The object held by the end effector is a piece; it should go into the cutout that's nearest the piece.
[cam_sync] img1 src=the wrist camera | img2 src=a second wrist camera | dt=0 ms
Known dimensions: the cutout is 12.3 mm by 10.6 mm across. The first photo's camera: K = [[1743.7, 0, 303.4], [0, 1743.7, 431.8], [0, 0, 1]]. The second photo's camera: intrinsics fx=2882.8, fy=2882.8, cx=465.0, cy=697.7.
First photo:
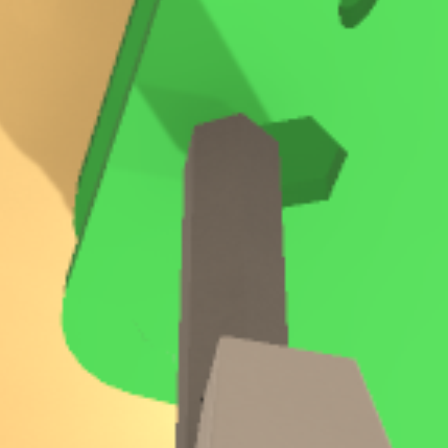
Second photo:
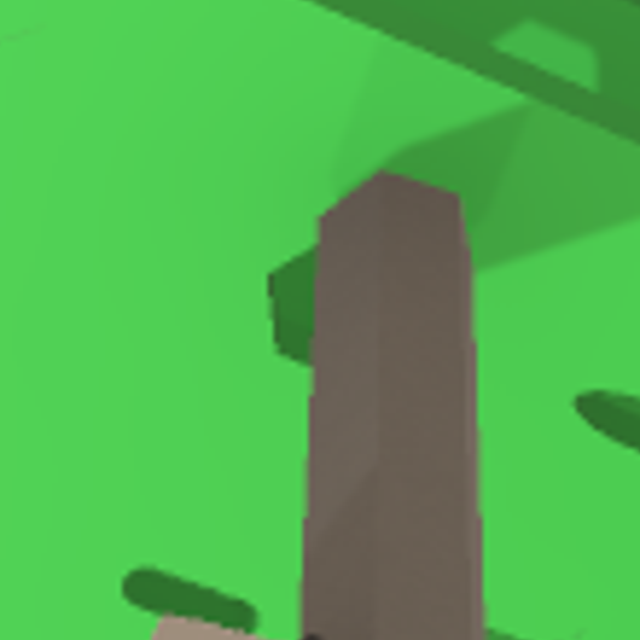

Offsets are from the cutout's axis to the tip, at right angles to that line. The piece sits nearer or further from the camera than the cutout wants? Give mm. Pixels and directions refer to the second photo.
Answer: Nearer, 6.2 mm.
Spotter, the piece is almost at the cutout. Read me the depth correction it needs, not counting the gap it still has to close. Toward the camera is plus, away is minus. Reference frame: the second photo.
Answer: -6.2 mm
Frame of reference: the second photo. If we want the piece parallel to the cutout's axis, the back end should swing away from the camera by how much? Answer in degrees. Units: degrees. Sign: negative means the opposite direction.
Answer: 0
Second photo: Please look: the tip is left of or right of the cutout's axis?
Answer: right
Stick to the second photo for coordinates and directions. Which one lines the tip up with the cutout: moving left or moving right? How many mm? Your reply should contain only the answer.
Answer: left, 3.1 mm
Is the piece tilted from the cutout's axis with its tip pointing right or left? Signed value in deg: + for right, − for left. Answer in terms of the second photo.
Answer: 1
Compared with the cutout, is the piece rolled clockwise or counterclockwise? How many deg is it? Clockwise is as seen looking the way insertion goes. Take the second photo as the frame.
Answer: counterclockwise, 6°
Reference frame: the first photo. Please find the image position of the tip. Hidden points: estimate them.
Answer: (231, 151)
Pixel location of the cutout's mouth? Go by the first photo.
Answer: (292, 163)
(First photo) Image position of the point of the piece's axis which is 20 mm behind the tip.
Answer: (232, 260)
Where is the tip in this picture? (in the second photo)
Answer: (396, 235)
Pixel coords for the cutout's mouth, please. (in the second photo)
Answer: (351, 308)
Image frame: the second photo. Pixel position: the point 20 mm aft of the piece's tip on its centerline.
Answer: (395, 408)
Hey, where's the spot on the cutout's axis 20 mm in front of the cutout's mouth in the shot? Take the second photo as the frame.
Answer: (353, 483)
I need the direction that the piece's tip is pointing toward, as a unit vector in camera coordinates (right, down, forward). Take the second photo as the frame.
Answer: [-0.02, -0.63, 0.77]
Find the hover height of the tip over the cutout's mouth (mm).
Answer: 1.2 mm
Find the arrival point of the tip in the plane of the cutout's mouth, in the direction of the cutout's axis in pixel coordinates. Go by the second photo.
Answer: (395, 226)
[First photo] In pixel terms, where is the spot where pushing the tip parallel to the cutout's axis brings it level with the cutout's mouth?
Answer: (231, 145)
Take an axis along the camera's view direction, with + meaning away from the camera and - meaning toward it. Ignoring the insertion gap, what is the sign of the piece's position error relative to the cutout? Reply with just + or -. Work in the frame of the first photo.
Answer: -
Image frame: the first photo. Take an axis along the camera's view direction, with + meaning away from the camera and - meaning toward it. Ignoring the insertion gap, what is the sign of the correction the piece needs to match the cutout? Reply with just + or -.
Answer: +
